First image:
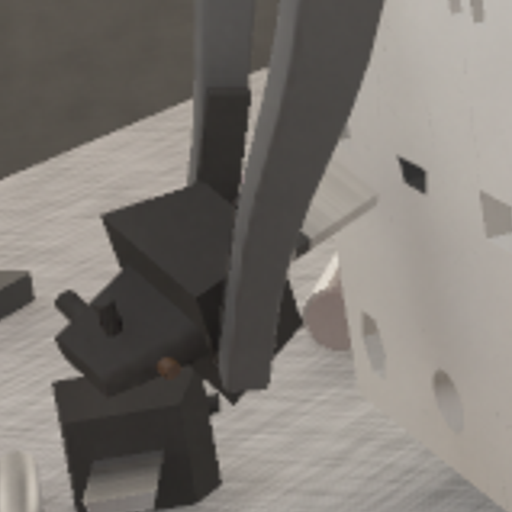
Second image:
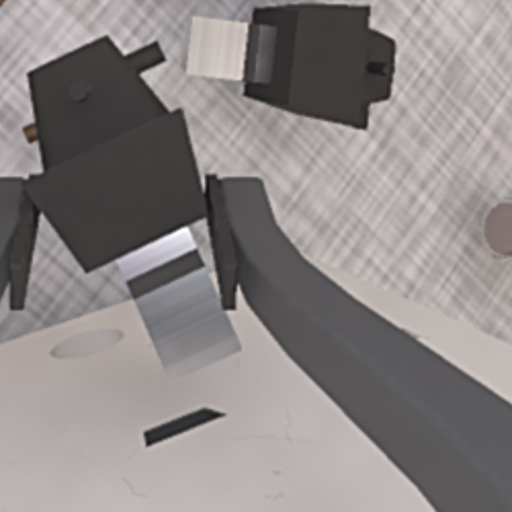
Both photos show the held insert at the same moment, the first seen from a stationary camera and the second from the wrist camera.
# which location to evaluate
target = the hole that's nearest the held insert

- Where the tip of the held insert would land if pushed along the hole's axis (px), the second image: (214, 409)
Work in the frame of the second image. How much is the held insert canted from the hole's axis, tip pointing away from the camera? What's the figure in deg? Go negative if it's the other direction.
-13
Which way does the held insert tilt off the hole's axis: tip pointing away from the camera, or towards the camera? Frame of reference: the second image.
Towards
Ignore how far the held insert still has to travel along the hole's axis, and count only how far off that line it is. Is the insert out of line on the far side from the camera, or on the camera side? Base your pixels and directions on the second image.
On the far side from the camera, 3 mm.
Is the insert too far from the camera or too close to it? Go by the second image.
Too far from the camera, by 3 mm.
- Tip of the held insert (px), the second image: (207, 364)
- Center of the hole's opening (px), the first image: (413, 175)
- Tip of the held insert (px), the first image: (358, 182)
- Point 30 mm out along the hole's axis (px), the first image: (230, 219)
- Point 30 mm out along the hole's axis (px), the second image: (148, 233)
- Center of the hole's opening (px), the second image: (180, 425)
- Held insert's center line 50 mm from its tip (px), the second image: (73, 68)
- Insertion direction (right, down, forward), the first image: [0.88, -0.20, 0.44]
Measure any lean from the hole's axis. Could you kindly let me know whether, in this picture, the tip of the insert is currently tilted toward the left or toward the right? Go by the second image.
The tip is tilted toward the right.
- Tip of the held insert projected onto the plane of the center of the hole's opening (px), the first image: (401, 172)
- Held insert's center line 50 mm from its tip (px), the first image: (96, 358)
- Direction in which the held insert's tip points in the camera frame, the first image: [0.71, -0.51, 0.48]
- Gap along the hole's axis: 7 mm
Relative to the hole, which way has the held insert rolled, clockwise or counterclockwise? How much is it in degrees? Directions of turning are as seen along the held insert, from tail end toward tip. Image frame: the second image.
Clockwise, 25°
